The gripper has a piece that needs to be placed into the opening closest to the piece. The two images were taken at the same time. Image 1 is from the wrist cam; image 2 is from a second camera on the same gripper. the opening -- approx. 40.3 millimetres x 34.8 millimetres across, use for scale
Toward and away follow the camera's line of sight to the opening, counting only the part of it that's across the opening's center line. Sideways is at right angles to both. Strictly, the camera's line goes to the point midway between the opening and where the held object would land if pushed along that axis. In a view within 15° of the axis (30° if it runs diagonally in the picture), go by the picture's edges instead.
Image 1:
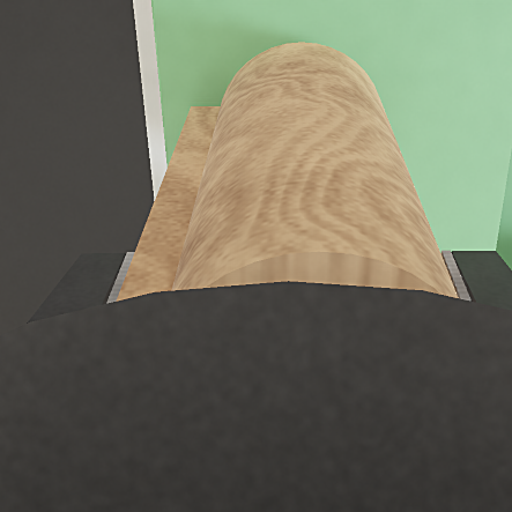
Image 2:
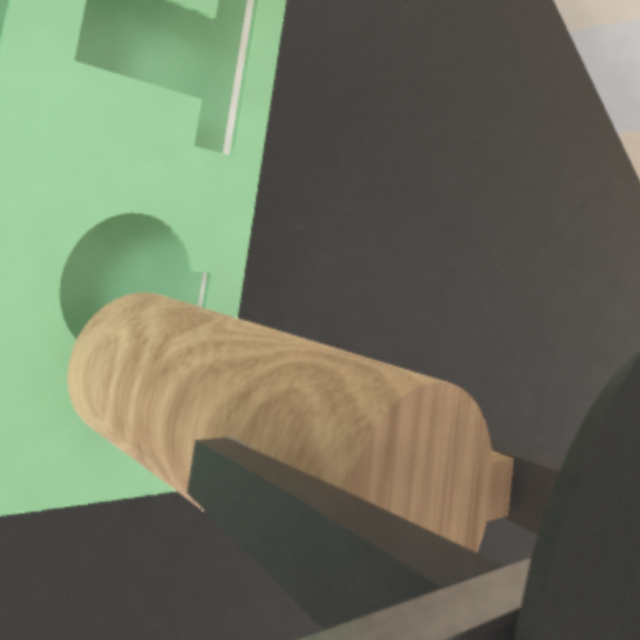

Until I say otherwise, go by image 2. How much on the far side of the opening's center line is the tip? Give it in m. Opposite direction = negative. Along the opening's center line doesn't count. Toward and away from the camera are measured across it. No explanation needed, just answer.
0.0103
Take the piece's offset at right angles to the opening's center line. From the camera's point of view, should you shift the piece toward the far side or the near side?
The near side
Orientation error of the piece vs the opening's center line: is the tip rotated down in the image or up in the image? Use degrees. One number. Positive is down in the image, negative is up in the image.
0
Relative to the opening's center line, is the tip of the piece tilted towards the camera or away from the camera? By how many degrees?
0°
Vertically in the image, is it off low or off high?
Low
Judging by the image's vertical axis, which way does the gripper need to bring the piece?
Up
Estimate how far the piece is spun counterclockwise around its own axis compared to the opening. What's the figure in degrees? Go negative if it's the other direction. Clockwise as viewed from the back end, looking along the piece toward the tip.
0
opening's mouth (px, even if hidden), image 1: [324, 207]
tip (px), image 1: [300, 126]
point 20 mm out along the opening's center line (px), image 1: [329, 250]
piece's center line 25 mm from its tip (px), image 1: [303, 171]
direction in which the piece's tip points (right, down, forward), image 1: [0.00, -0.50, 0.86]
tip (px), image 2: [136, 363]
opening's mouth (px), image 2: [130, 284]
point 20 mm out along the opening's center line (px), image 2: [172, 297]
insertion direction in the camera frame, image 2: [-0.64, 0.01, 0.77]
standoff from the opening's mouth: 0.0002 m
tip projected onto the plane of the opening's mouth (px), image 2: [136, 363]
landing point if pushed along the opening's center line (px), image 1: [300, 126]
